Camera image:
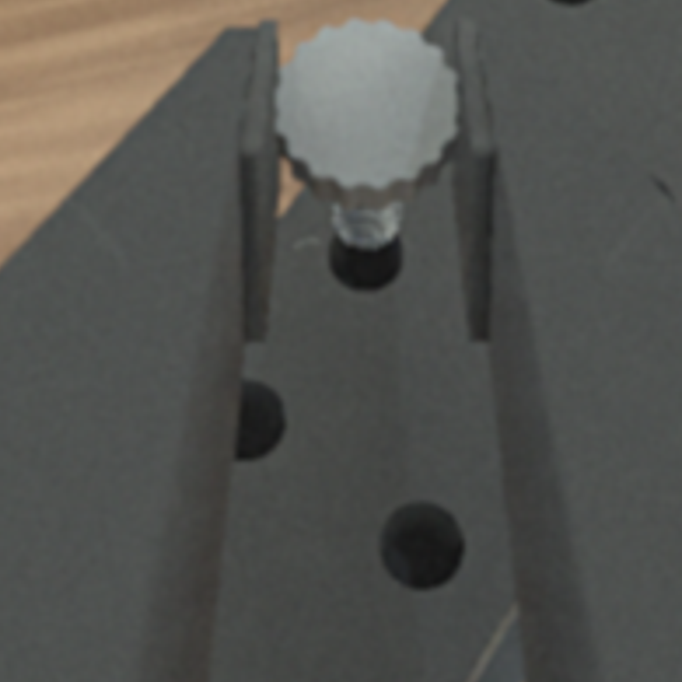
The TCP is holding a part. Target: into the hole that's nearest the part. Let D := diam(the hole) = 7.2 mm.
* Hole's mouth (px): [365, 255]
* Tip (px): [366, 216]
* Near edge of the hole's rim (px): [365, 292]
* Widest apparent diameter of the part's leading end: 67 px
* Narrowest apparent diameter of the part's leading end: 62 px
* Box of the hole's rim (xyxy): [327, 219, 404, 292]
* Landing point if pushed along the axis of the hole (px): [366, 261]
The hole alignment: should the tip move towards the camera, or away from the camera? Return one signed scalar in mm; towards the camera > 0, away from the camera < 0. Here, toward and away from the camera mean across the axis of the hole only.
-0.6
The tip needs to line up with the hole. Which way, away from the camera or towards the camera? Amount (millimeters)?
Away, 0.6 mm
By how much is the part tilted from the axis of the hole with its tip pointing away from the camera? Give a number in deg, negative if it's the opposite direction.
0.3
